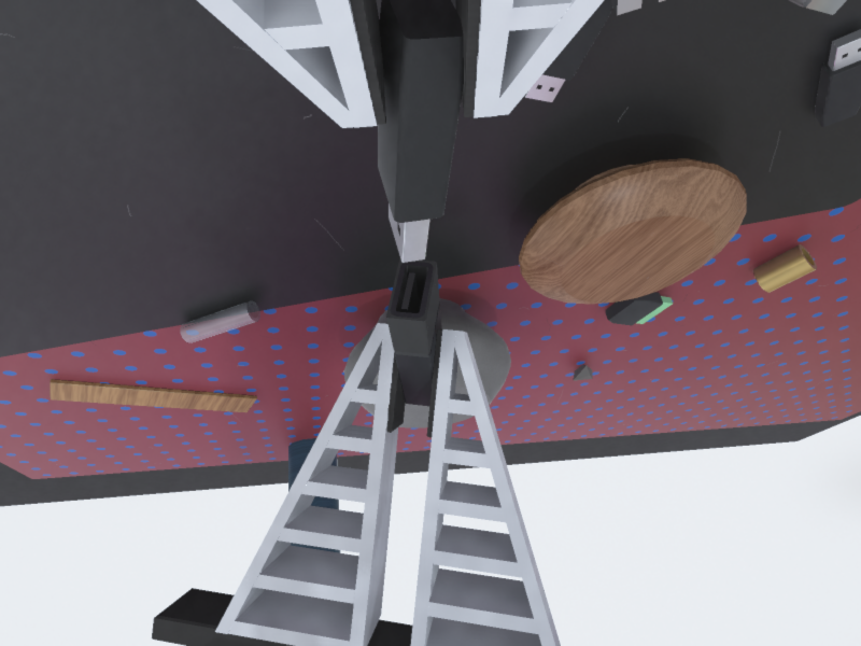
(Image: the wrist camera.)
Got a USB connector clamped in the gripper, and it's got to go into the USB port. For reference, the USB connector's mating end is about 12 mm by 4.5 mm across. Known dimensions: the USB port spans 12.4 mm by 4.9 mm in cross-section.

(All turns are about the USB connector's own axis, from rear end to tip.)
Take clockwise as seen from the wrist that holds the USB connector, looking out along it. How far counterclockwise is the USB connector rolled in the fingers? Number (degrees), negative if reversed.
12

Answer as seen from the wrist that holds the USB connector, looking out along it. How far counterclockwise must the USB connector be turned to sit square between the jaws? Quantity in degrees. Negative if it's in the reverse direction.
-12
